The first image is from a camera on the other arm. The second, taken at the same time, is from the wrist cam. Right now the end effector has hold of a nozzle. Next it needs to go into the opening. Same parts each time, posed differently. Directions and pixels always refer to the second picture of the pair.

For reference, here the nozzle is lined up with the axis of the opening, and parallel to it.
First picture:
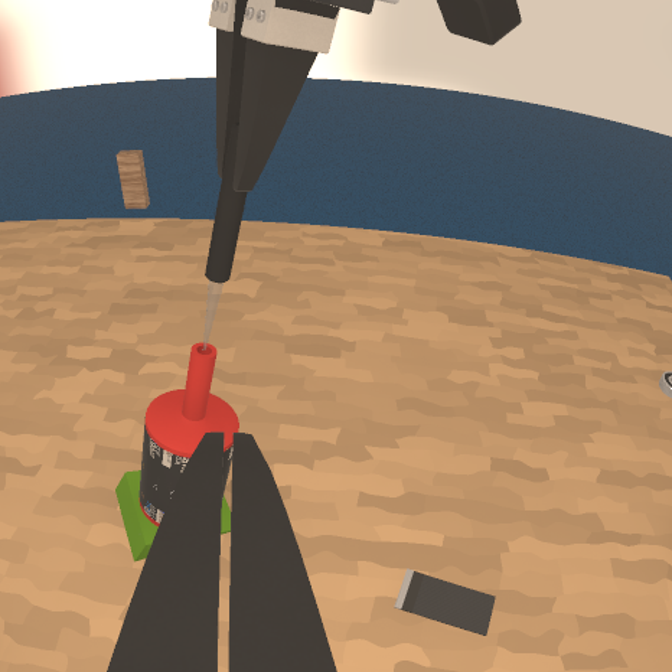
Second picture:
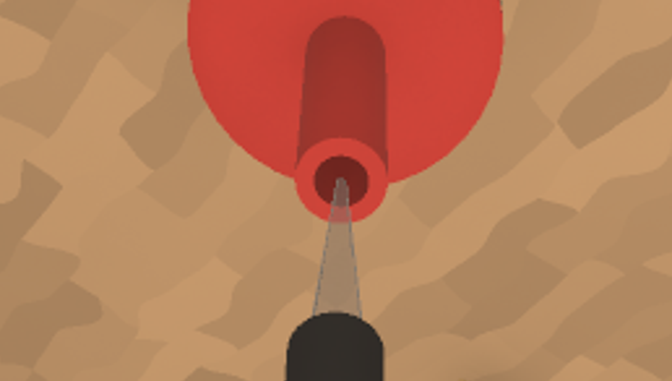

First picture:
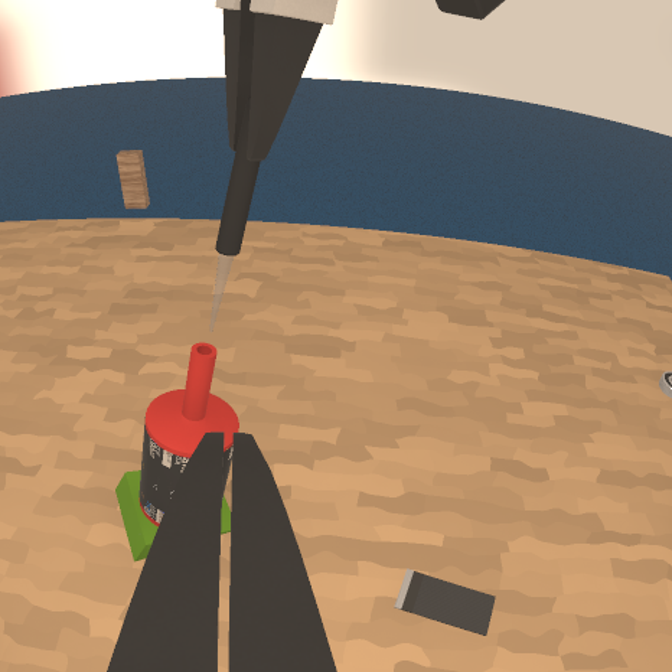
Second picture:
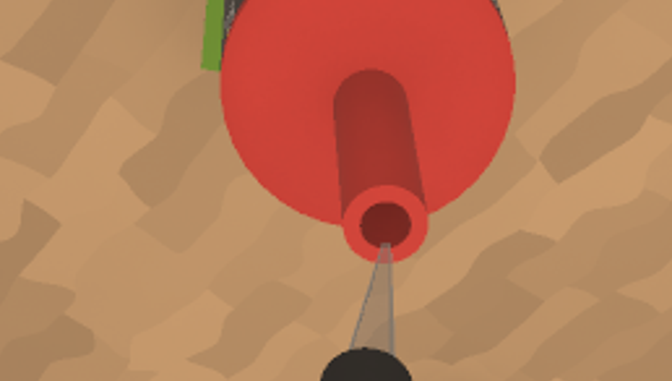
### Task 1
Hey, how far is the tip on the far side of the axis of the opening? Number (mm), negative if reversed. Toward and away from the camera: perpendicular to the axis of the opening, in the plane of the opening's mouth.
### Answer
-2.1

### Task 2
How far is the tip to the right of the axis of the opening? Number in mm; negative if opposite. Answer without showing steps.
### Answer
-0.3

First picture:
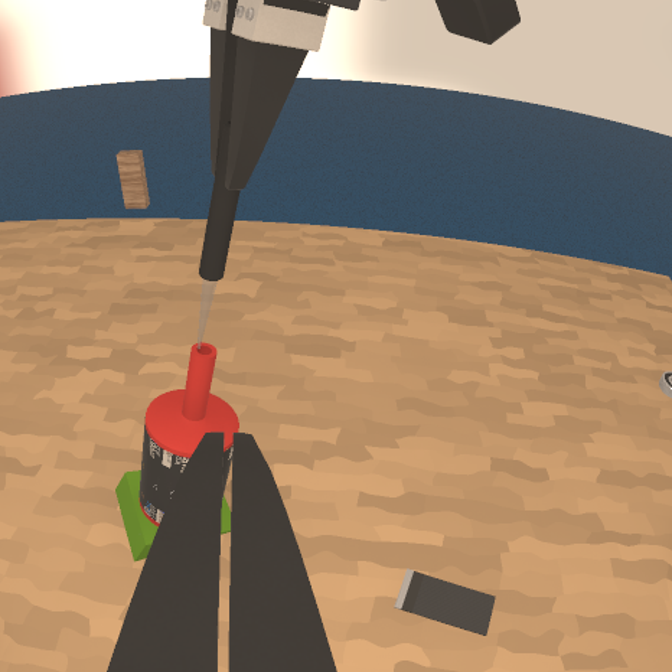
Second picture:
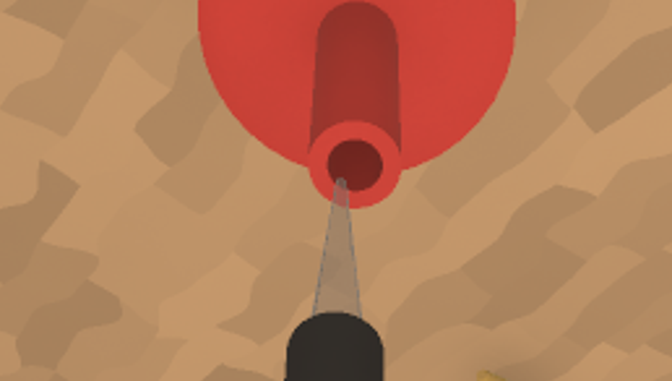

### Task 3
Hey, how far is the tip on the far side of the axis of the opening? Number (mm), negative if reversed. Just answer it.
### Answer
2.2

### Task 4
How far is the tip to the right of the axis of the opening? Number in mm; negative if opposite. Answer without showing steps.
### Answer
-1.7

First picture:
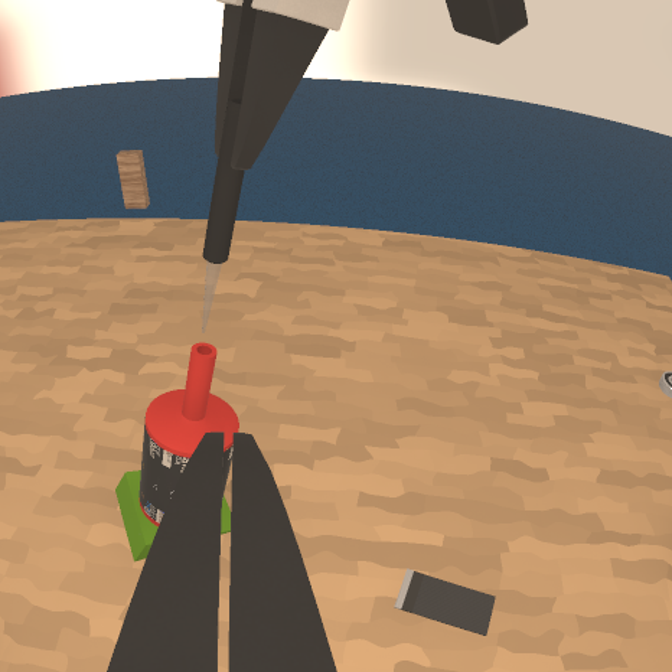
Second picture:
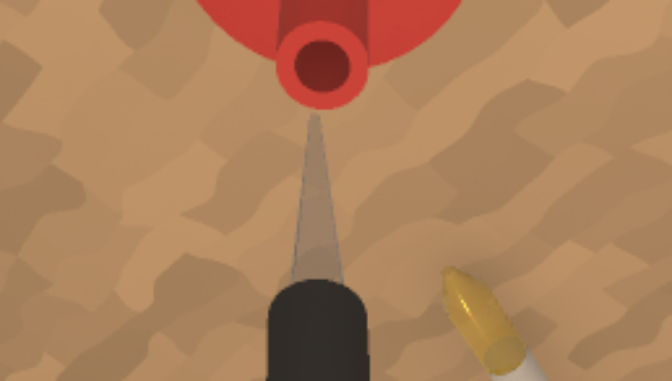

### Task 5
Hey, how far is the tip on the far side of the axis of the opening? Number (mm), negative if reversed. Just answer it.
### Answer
1.6

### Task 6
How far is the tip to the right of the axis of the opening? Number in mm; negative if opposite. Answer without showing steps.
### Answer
-0.7

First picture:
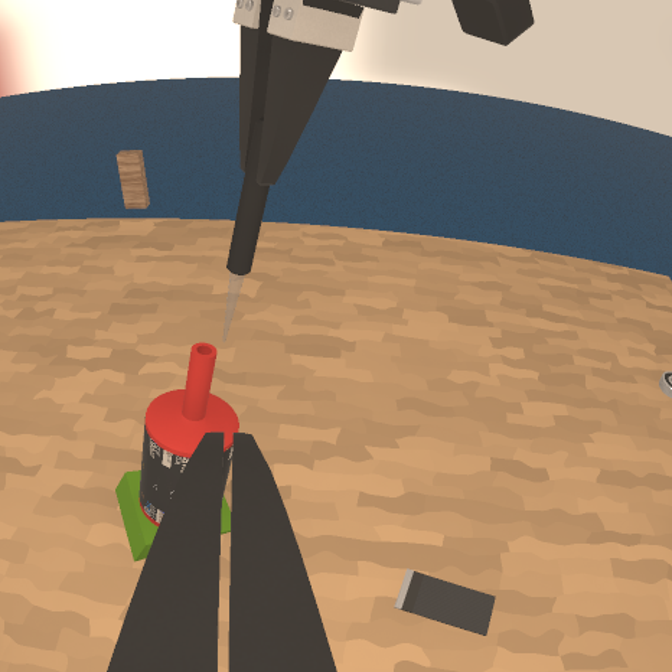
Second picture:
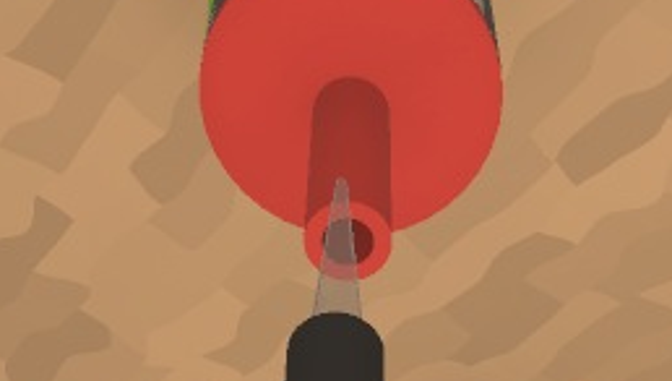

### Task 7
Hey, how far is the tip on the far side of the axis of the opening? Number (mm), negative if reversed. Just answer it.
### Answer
-10.1

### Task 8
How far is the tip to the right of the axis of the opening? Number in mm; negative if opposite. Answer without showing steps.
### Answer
-1.1
